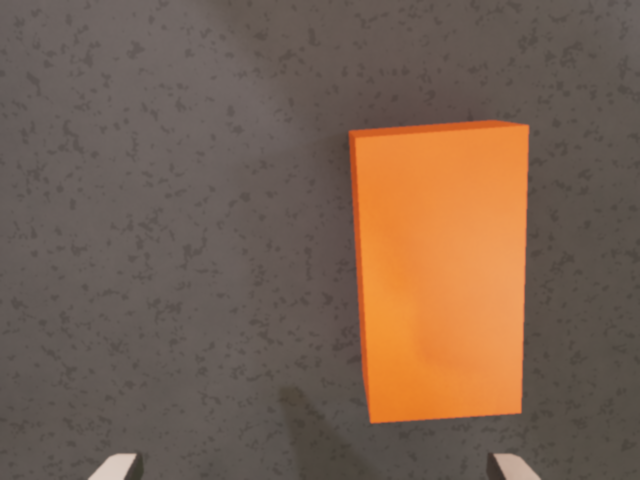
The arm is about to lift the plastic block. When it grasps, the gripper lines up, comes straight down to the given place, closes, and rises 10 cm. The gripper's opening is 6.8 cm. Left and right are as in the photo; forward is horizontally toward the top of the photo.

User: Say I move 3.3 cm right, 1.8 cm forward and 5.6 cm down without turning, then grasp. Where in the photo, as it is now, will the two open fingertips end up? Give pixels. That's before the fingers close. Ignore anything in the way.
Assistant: (313, 280) and (547, 281)

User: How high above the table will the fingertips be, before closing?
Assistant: 2.6 cm

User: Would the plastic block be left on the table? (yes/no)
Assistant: no
